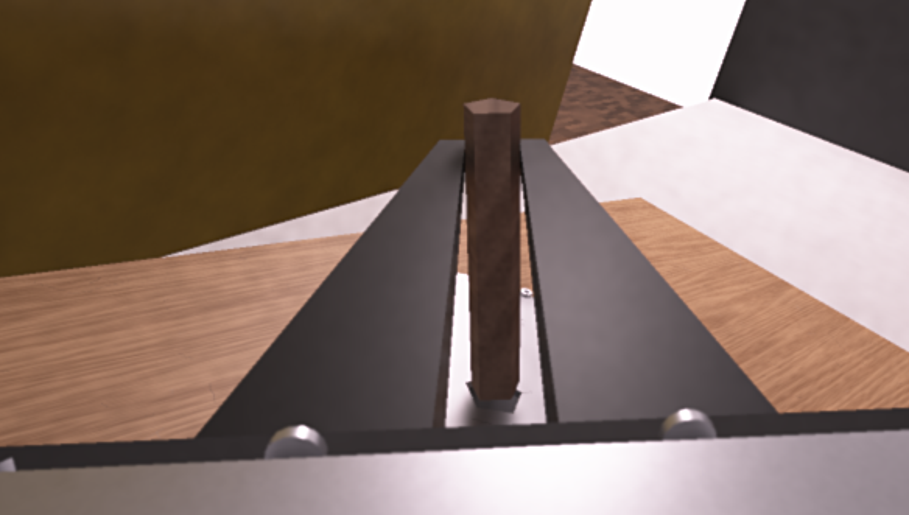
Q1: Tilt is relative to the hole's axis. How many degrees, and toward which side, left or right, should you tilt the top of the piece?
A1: 16 degrees, right
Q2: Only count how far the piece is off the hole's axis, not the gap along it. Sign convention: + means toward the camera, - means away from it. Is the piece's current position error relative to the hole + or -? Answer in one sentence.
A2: The error is +.
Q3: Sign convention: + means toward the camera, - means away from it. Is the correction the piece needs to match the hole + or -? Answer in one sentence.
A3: The correction is -.
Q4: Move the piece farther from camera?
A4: Yes
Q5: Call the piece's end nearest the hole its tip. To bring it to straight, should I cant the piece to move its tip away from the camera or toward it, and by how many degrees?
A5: Tip toward the camera, 4°
